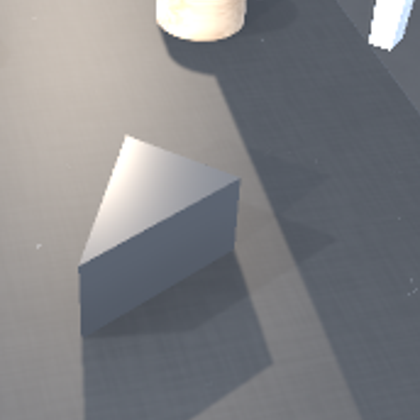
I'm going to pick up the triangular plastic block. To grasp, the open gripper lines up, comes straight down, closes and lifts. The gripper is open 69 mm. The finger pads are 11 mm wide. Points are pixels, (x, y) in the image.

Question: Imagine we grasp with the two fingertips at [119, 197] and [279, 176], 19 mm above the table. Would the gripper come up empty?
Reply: Yes.
